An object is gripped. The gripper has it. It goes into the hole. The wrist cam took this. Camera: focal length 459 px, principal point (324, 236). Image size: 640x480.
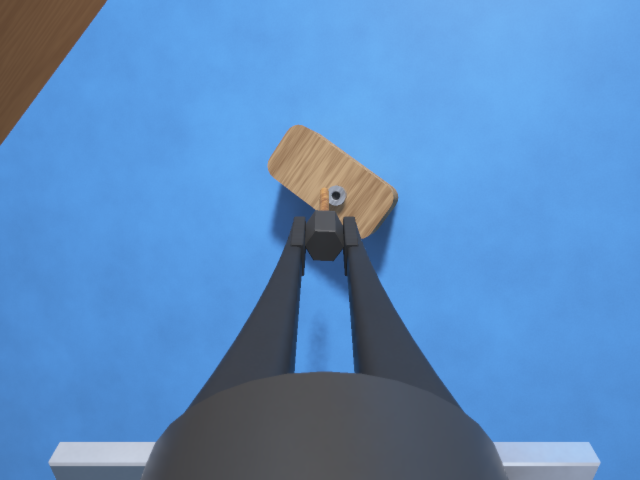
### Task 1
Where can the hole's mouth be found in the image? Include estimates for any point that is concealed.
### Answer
(335, 195)
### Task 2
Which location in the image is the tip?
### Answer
(324, 191)
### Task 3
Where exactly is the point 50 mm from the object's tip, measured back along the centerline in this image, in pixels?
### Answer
(324, 237)
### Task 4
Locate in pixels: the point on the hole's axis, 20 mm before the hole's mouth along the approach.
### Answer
(327, 195)
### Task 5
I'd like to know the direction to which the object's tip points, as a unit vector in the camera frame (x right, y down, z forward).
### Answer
[0.00, -0.48, 0.88]
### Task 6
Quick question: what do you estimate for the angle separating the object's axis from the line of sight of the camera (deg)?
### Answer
23 degrees
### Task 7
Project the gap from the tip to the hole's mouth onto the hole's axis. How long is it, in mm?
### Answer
Hard to tell when looking along the axis: roughly 10 to 38 mm. A side view would settle it.
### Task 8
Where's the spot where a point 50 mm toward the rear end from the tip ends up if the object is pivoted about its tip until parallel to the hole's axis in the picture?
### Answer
(295, 191)
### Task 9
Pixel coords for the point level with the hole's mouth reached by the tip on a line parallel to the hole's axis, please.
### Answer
(336, 191)
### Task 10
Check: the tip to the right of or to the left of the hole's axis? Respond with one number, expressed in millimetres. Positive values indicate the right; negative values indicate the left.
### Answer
0.1
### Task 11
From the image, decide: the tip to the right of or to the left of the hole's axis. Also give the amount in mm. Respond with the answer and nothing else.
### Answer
Right, 0.1 mm
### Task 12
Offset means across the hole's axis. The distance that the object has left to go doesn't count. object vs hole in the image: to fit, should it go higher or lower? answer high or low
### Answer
low
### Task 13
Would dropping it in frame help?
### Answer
Yes
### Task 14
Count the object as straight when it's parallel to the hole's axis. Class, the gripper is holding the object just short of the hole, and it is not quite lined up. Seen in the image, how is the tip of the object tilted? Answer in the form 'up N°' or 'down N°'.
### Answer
up 24°
